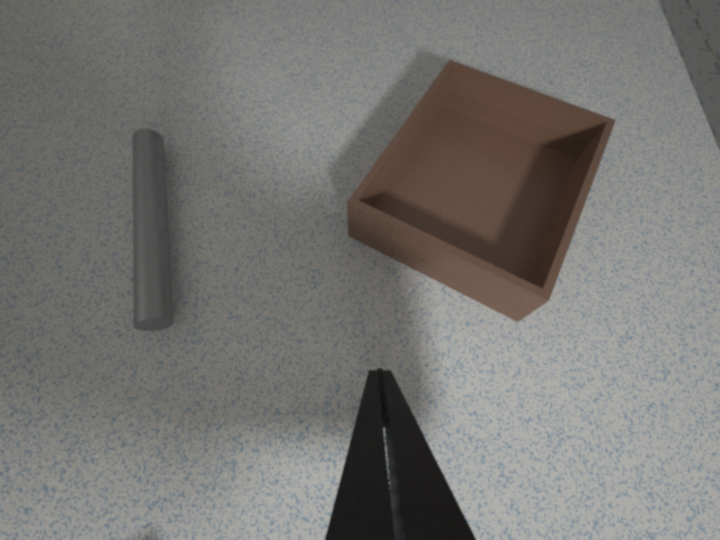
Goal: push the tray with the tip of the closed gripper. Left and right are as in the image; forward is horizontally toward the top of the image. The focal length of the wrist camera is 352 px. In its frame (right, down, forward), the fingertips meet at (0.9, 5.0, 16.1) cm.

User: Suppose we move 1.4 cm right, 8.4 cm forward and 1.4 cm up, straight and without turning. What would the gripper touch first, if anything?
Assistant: The tray

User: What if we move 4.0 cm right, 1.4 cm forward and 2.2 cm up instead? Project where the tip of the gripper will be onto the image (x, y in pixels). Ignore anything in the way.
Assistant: (476, 336)

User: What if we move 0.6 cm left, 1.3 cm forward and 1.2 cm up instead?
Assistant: (365, 344)

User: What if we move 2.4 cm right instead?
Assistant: (431, 379)

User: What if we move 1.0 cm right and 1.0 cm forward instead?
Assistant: (399, 356)
